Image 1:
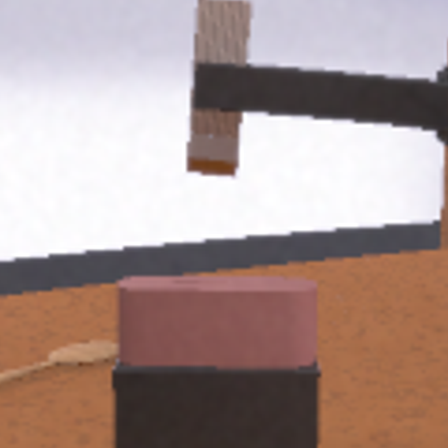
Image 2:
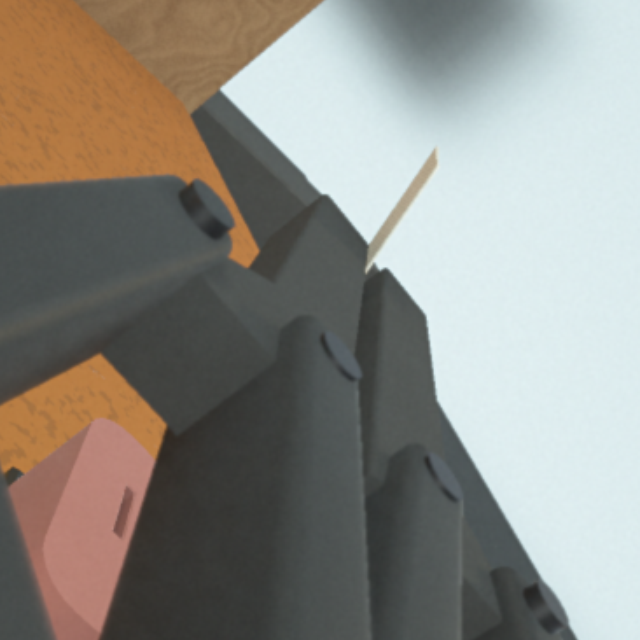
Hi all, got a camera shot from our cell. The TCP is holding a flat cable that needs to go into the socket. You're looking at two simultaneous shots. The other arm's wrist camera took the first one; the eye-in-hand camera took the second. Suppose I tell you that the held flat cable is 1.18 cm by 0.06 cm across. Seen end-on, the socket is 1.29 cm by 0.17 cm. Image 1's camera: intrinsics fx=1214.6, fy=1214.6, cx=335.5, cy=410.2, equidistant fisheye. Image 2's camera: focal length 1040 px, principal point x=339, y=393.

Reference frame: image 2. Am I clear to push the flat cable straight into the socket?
Not yet. Tilt the flat cable's back end 16.9° toward the bottom of the picture and 9.9° away from the viewer, pivoting on its tip. Twist it 5.2° anticlockwise, as seen from its back end. Move the flat cable 1 mm toward the top of the picture and 2 mm away from the viewer. Then slide it straight in.
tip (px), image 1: x=211, y=175
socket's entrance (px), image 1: x=202, y=282
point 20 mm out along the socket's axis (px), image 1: x=203, y=196
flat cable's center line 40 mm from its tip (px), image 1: x=224, y=8
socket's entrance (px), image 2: x=125, y=510
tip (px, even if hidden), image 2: x=258, y=416
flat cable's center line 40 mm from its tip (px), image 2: x=427, y=171
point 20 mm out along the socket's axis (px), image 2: x=232, y=431
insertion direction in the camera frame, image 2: [-0.79, 0.58, 0.23]
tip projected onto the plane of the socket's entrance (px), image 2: x=123, y=517
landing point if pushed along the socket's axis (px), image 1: x=210, y=282
